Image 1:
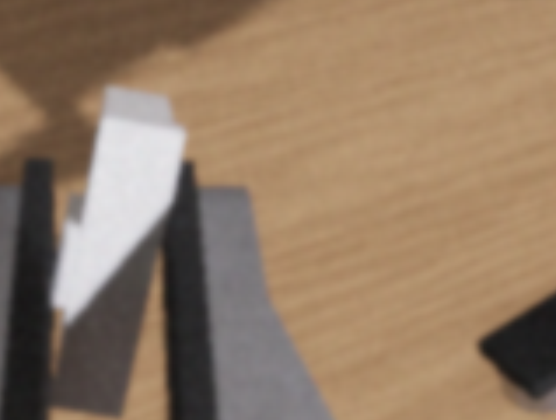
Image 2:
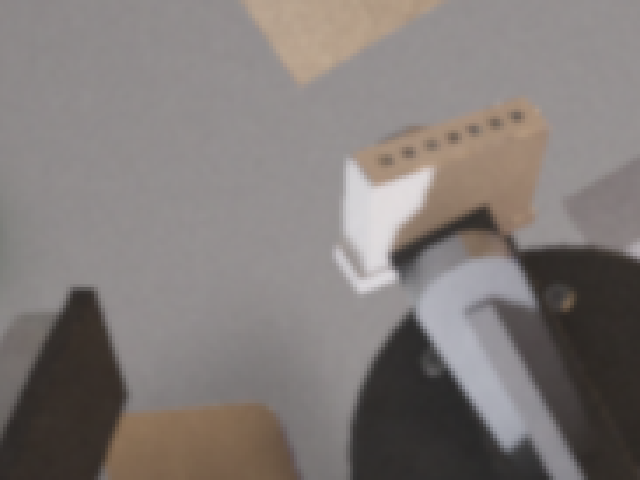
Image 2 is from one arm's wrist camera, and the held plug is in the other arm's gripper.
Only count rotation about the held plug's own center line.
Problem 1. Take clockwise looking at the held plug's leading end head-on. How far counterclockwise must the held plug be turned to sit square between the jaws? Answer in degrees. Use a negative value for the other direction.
-10.4

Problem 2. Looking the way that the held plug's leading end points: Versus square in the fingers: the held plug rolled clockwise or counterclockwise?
clockwise
